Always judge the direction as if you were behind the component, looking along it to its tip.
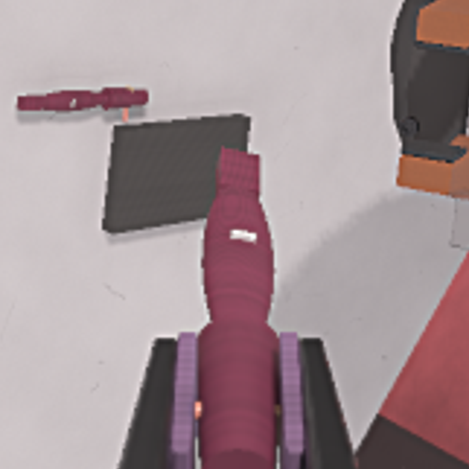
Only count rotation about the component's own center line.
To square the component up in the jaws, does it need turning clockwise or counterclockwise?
counterclockwise
